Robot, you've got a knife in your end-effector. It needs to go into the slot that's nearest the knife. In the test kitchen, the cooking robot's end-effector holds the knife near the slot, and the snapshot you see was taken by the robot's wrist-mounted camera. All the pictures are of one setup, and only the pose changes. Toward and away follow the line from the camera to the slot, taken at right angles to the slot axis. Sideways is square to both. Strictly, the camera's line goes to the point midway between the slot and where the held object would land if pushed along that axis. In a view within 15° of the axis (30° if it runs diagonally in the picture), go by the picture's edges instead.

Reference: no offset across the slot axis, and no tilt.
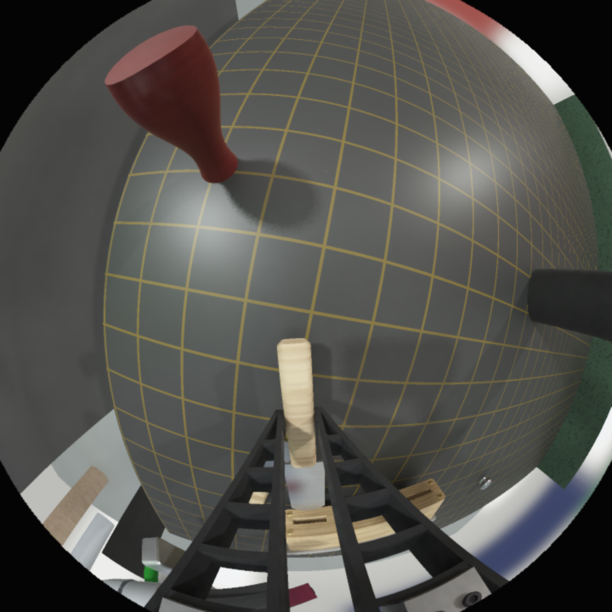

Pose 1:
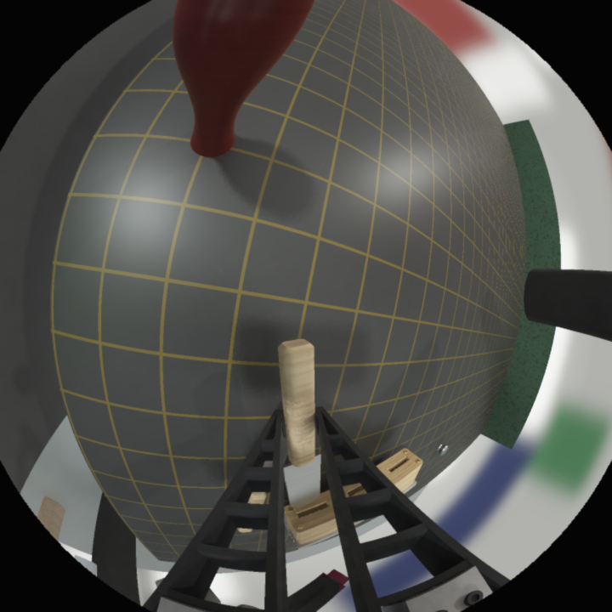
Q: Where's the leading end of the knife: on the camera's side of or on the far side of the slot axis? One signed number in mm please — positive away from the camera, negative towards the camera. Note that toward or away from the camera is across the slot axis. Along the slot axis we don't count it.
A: -2.5
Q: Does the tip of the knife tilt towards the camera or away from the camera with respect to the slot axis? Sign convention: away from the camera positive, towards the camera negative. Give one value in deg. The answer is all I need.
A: 0
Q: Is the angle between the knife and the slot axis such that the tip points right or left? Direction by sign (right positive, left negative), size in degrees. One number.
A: 0
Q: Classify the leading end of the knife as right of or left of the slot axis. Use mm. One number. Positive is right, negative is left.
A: -6.3
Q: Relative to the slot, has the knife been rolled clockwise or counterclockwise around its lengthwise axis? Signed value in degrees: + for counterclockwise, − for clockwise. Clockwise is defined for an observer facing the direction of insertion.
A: +2
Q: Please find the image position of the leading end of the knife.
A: [305, 504]

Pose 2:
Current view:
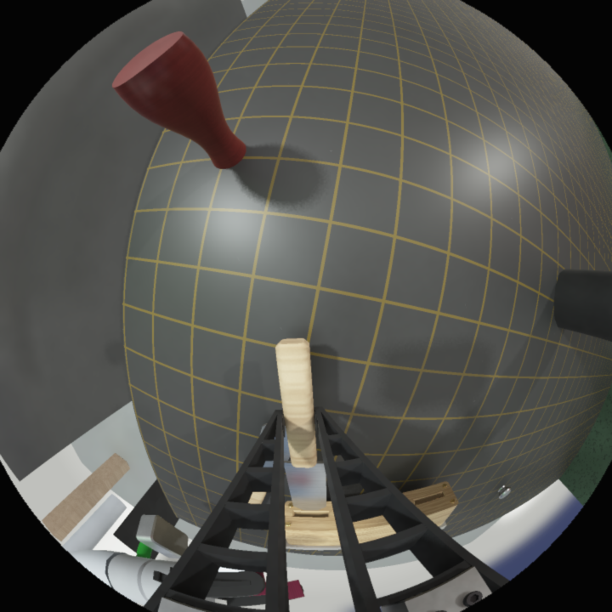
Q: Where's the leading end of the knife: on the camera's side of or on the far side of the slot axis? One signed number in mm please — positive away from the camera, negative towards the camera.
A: 0.0
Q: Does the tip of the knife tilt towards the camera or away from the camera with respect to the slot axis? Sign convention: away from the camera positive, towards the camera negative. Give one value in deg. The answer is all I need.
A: 0
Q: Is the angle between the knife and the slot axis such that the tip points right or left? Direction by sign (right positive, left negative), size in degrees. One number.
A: 0
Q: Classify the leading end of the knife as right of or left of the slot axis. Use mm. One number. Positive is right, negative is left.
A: 0.0
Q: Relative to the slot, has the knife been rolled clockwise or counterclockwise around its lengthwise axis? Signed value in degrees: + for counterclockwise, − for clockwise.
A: 0
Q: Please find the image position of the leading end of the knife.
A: [310, 509]

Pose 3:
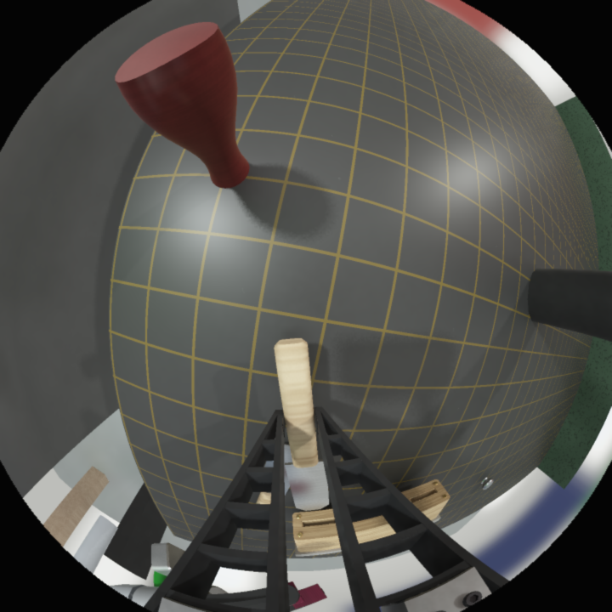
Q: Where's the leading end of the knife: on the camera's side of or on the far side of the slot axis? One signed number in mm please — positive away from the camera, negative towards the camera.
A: +0.5
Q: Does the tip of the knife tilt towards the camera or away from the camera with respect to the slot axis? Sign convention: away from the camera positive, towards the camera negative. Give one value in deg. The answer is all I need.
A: 0
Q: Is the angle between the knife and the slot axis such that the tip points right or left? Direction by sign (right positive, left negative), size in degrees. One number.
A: +2
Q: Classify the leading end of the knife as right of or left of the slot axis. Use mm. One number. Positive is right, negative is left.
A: -4.4
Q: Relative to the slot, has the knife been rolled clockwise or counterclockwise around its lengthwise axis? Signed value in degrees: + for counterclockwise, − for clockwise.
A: 0
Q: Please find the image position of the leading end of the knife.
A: [313, 509]

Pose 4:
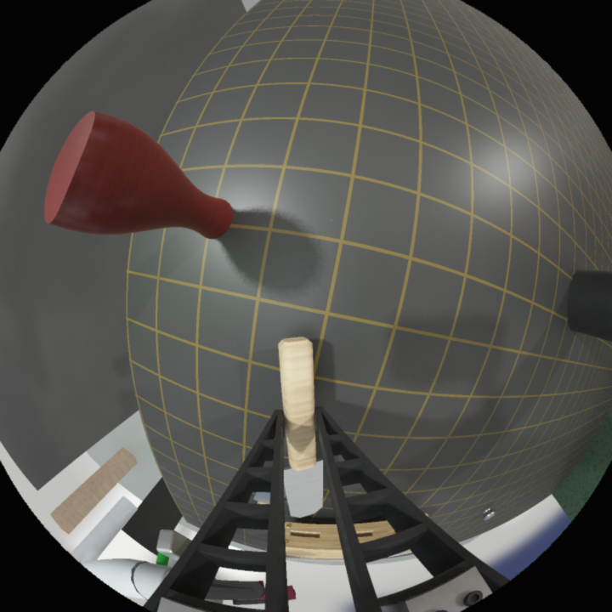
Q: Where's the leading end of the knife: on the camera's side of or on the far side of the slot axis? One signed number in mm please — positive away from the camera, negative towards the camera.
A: -4.1
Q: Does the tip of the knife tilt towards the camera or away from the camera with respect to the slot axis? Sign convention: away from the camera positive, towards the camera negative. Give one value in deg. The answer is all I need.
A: -5
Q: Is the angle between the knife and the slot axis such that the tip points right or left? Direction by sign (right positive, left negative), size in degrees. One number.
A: -1
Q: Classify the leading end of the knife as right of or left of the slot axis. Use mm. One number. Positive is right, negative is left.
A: +4.4
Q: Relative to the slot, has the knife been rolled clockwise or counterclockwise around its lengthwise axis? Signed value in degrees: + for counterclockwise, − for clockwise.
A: +27
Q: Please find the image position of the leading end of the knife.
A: [306, 515]

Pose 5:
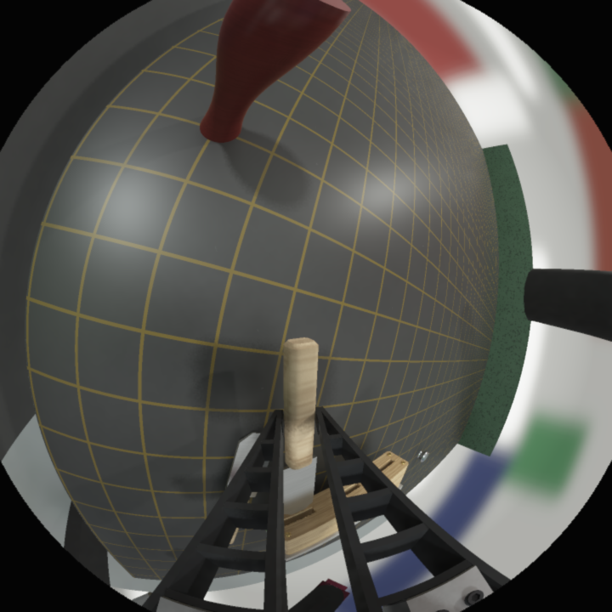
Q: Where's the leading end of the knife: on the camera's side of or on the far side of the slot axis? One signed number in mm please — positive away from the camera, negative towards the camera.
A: +0.6
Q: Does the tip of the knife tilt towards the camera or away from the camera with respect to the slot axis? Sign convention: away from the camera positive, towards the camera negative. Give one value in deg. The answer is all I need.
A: 0
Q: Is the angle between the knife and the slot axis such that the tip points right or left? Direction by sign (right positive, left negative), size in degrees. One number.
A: 0
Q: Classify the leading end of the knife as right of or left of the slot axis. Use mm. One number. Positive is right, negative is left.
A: -1.1
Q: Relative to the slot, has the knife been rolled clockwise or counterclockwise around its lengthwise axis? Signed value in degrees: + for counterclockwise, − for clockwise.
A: 0
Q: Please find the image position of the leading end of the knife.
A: [298, 511]

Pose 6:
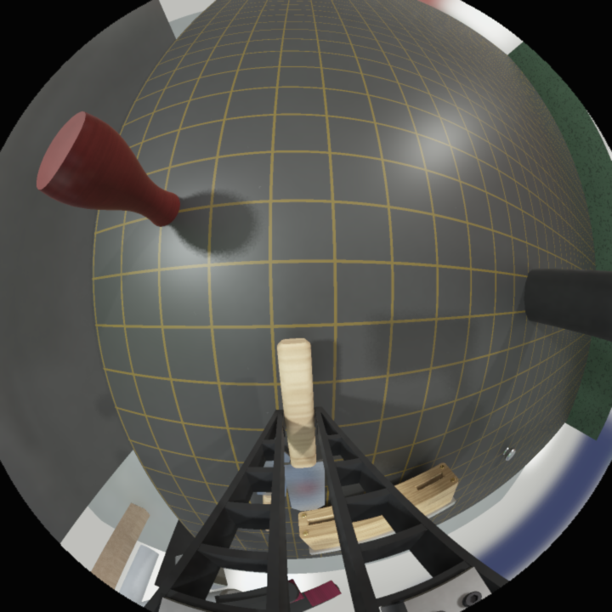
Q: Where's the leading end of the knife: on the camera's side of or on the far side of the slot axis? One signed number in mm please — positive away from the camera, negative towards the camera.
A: -0.5
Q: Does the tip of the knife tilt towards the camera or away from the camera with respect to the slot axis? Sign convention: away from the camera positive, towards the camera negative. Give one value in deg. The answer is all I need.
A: +5
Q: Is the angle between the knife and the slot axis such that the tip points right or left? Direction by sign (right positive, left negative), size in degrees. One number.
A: -11
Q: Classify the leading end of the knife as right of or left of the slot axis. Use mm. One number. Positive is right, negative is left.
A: -6.7
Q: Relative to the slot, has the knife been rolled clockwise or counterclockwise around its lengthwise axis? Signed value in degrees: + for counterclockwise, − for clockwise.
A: +1
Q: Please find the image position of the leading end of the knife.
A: [308, 509]
